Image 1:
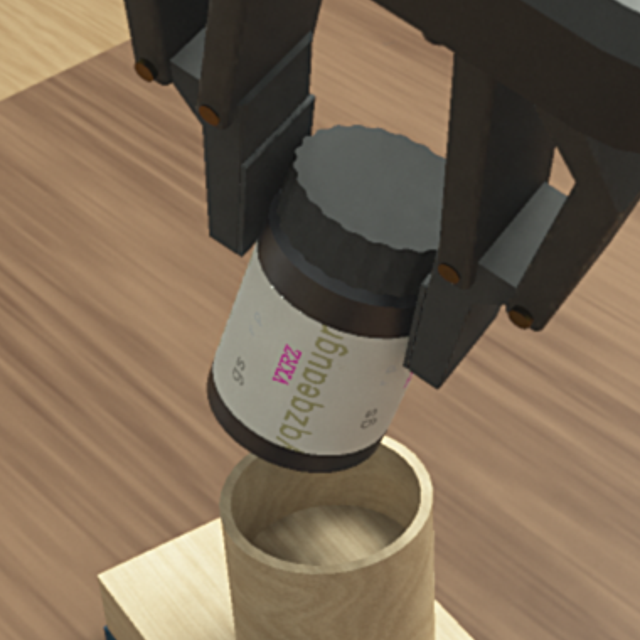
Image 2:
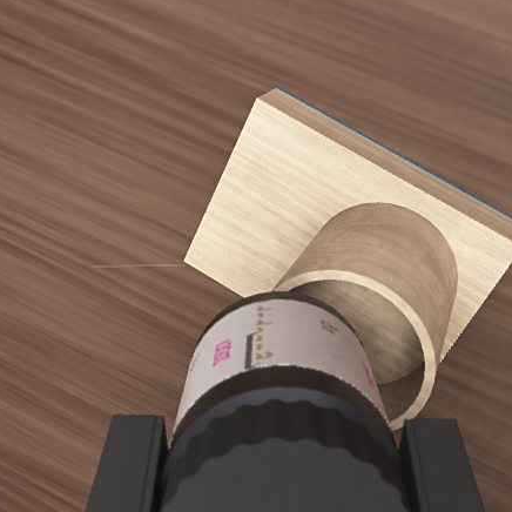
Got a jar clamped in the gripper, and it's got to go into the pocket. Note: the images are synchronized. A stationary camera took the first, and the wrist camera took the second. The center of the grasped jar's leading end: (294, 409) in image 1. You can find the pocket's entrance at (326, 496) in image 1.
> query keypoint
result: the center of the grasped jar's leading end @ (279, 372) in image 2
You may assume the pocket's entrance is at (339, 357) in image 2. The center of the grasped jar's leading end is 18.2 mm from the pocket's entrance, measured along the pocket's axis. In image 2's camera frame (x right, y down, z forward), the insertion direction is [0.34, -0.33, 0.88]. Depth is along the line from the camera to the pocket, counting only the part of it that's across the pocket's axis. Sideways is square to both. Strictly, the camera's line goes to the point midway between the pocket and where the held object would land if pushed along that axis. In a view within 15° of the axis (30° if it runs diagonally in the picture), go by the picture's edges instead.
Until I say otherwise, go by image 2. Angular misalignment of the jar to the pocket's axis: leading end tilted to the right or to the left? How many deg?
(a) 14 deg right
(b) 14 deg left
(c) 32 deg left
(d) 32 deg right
b

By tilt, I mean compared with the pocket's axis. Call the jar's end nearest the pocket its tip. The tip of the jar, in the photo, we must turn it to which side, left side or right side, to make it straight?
right

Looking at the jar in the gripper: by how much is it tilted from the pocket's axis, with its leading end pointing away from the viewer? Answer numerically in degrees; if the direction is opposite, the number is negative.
15
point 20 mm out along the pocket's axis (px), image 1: (321, 429)
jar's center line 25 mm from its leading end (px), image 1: (328, 329)
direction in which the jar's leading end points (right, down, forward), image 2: [0.01, -0.23, 0.97]
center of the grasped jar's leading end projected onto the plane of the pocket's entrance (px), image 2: (301, 336)
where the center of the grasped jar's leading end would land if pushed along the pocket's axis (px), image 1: (299, 470)

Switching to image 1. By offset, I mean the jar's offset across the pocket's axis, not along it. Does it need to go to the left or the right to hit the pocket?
right

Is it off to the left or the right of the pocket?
left

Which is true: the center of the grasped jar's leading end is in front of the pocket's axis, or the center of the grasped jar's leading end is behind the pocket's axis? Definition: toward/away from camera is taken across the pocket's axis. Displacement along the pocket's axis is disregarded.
behind

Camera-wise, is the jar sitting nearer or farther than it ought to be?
farther
